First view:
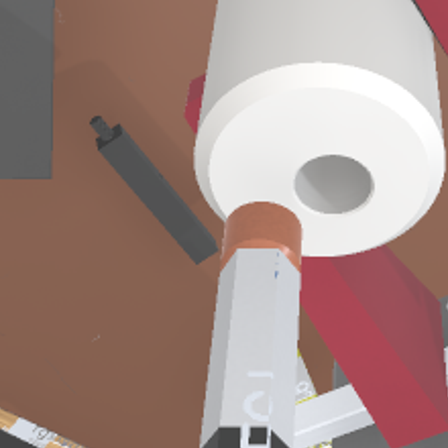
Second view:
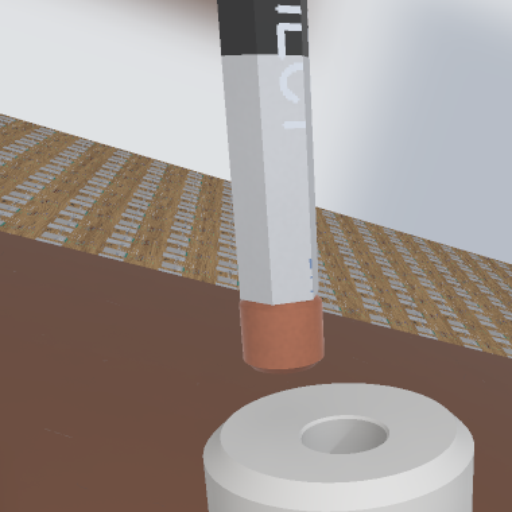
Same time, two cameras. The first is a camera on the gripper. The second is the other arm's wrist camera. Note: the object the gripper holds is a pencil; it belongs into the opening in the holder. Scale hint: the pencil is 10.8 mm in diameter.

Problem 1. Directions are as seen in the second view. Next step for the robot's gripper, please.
Move the pencil 7.5 mm right and 6.0 mm to the near side. Then guide it straight in.
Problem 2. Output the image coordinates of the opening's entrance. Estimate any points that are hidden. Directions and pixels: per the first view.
(332, 187)
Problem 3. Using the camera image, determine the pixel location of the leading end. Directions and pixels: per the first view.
(263, 225)
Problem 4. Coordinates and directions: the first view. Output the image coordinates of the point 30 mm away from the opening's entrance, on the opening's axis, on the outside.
(331, 343)
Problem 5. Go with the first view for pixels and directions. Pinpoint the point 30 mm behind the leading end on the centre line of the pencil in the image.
(250, 395)
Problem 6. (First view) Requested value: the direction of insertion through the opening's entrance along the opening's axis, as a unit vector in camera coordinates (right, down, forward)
[0.01, -0.68, 0.74]
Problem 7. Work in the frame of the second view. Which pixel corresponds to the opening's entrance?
(344, 433)
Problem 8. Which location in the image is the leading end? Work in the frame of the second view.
(284, 362)
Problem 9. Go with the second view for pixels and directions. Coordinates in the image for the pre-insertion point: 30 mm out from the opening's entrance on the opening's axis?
(337, 204)
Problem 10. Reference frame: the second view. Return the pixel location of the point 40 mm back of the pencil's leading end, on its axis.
(265, 39)
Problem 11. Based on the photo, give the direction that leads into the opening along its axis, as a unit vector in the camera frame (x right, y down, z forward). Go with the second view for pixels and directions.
[0.00, 0.94, 0.34]
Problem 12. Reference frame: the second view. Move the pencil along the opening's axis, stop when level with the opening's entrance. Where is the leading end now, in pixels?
(287, 418)
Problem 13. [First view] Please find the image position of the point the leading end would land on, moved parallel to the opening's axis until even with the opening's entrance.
(266, 187)
